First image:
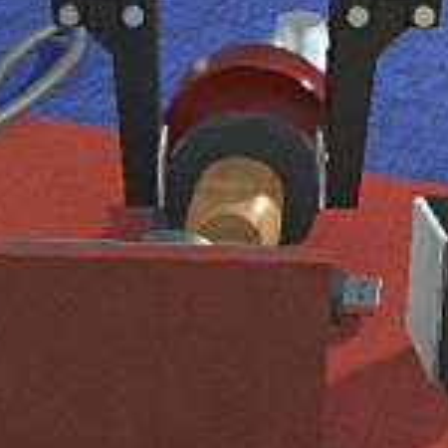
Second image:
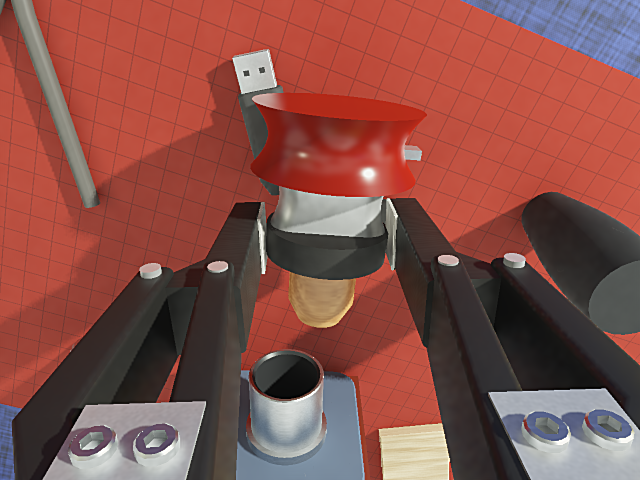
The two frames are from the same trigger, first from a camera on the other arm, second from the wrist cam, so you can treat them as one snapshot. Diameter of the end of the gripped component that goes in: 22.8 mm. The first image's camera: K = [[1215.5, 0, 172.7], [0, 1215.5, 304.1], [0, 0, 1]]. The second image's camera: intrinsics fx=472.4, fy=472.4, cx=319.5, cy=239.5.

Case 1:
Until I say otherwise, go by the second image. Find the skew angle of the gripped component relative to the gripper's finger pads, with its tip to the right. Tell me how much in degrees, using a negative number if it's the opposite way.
-6
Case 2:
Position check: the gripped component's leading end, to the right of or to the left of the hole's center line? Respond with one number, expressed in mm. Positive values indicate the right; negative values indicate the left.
+12
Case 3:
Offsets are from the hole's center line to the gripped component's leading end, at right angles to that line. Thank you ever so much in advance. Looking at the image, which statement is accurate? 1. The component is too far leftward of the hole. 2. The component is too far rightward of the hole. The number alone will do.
2
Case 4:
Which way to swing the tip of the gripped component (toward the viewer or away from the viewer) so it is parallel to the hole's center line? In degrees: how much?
away, 4°
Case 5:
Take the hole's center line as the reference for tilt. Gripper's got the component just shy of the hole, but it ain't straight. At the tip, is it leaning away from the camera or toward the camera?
Toward
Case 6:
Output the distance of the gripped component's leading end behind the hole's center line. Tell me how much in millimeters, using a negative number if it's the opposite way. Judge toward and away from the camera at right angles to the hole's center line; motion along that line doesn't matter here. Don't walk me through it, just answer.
+3
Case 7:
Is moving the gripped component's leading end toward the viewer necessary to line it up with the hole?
yes
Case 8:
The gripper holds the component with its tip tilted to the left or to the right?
The tip is tilted to the left.
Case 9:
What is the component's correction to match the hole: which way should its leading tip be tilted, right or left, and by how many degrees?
Right, 3 degrees
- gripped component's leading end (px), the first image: (229, 242)
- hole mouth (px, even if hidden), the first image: (171, 284)
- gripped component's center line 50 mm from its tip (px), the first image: (247, 160)
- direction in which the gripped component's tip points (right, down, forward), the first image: [-0.14, 0.49, -0.86]
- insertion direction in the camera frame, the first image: [-0.08, 0.55, -0.83]
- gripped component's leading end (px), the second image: (319, 315)
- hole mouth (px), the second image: (286, 373)
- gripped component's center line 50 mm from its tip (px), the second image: (332, 179)
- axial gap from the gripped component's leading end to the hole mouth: 24 mm
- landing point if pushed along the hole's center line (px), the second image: (317, 367)
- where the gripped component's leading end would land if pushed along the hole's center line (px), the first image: (224, 299)
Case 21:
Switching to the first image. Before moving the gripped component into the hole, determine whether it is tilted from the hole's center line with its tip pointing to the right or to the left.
left
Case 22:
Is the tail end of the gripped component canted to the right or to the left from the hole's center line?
right
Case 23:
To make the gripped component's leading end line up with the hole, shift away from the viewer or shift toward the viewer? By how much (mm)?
toward, 2 mm
